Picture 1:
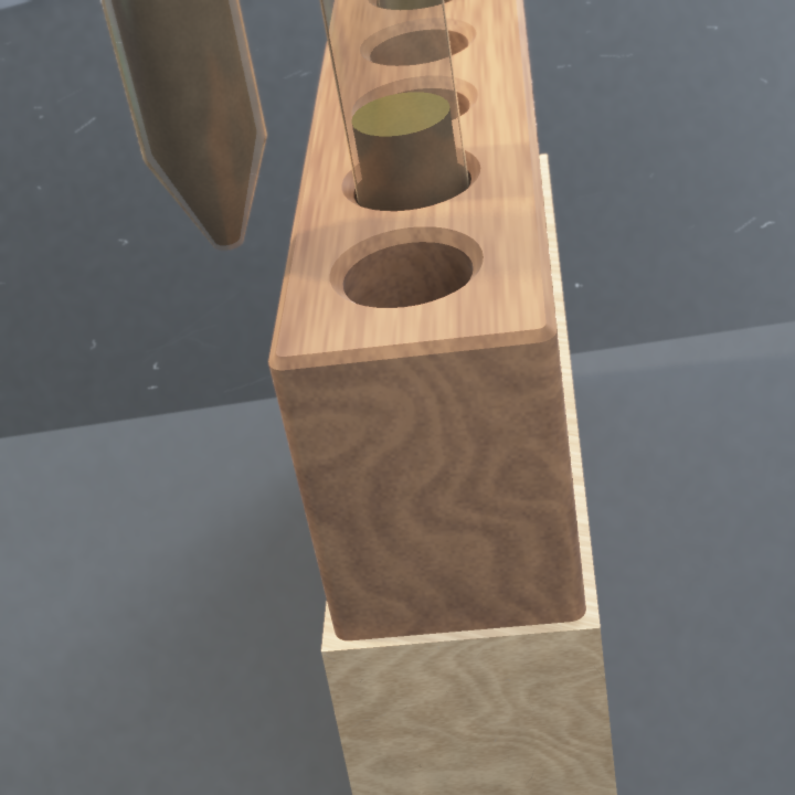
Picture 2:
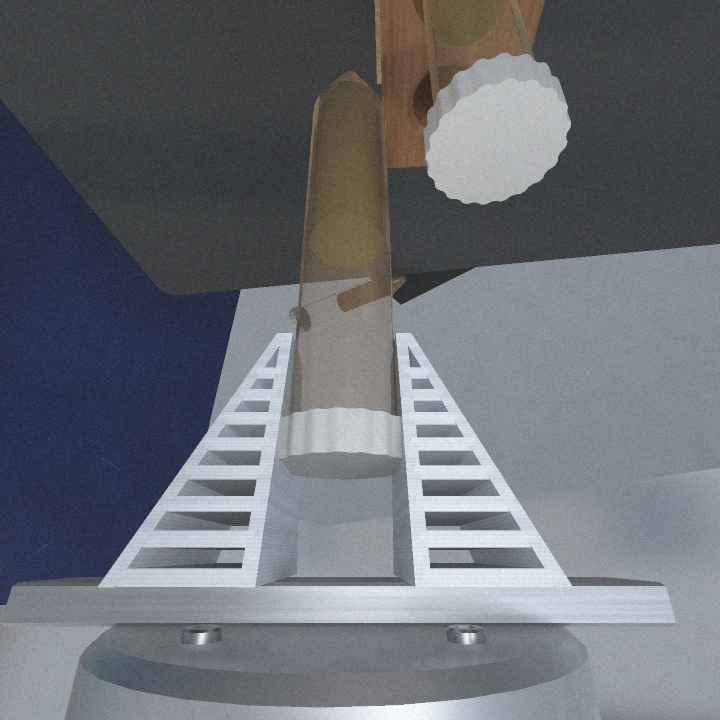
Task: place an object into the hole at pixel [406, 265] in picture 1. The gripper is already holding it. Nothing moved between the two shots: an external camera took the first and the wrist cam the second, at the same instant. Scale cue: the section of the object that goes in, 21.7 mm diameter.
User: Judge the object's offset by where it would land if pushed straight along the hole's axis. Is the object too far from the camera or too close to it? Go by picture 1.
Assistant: Too far from the camera, by 16.9 mm.
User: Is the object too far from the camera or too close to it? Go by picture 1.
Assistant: Too far from the camera, by 16.9 mm.
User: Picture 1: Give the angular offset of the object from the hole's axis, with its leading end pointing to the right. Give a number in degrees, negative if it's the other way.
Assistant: -1
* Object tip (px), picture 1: (228, 242)
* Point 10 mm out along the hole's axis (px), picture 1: (397, 214)
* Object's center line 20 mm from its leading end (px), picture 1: (204, 142)
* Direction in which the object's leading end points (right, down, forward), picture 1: [0.14, 0.80, 0.58]
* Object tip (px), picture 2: (349, 79)
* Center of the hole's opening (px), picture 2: (446, 104)
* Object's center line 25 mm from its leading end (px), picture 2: (348, 130)
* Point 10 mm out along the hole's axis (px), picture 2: (448, 122)
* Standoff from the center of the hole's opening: 2.4 mm
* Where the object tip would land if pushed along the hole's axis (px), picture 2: (350, 75)
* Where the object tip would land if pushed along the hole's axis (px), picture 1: (231, 254)
